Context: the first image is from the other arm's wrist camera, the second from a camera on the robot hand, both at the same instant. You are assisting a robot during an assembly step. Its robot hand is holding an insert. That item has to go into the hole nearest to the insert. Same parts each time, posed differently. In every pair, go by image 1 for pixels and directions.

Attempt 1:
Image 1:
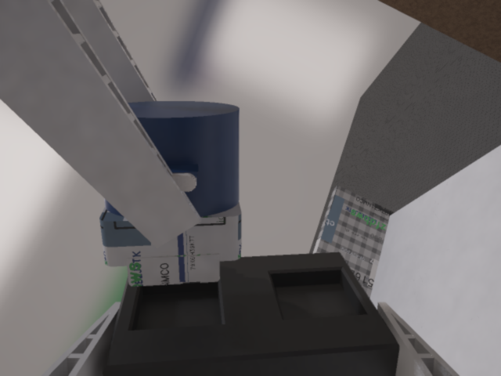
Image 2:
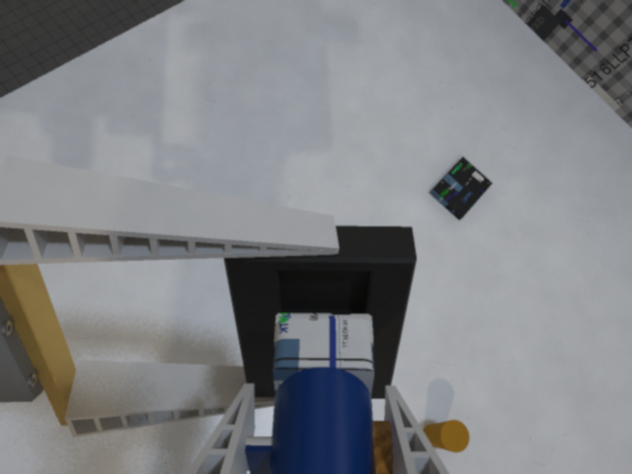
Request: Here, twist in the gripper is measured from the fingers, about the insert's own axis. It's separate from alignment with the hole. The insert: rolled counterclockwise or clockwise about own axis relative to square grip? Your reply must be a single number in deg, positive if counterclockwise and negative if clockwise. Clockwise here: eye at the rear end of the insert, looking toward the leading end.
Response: 0
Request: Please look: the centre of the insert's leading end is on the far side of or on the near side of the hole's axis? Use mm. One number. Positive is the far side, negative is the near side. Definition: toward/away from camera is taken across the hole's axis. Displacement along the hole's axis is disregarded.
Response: 0.0
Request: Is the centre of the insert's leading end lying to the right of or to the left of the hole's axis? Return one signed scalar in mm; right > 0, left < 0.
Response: 0.0
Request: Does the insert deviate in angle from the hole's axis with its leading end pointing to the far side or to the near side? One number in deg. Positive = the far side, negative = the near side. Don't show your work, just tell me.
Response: 0
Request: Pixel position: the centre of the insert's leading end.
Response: (176, 262)
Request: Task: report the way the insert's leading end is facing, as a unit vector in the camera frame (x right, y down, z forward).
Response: [-0.01, 0.94, 0.35]

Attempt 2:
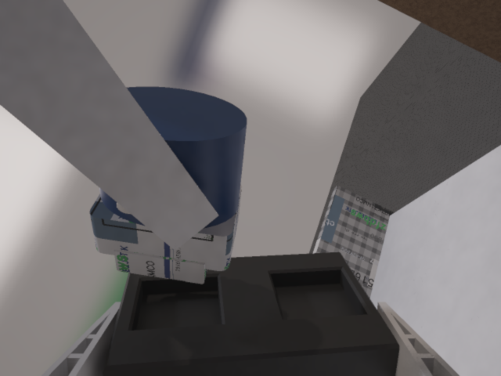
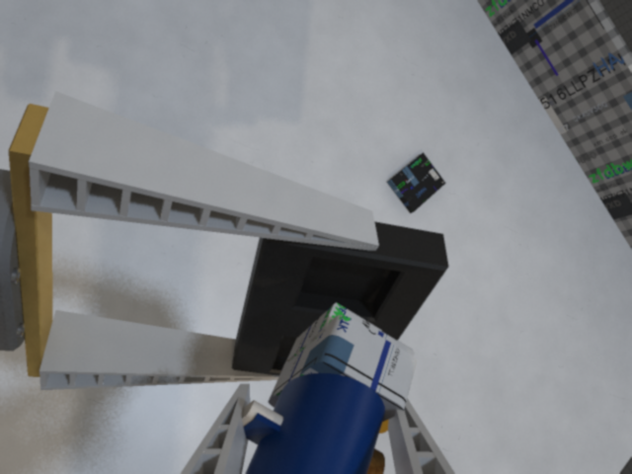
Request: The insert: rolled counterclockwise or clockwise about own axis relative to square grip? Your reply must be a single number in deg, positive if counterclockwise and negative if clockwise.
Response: -26
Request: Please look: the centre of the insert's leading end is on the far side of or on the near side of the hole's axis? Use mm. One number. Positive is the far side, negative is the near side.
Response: 2.3
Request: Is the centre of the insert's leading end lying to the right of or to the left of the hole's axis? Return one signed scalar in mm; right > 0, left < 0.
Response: -1.5
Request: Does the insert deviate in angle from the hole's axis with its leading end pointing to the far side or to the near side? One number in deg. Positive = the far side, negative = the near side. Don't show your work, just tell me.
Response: 19
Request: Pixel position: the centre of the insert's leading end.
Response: (171, 247)
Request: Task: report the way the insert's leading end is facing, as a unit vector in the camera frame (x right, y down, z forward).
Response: [-0.09, 0.77, 0.63]
